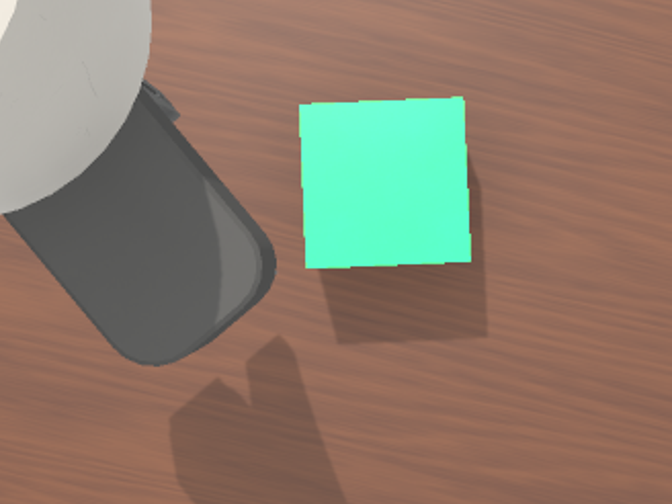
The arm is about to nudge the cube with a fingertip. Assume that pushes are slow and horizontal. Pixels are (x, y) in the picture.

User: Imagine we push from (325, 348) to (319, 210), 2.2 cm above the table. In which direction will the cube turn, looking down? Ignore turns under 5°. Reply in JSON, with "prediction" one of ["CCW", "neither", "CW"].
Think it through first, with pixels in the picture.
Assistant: In the picture, it goes mostly up.
The center of mass is at (385, 187).
The push's line passes left of the center of mass.
Pushing up, left of the center of mass, turns it clockwise.
Answer: {"prediction": "CW"}
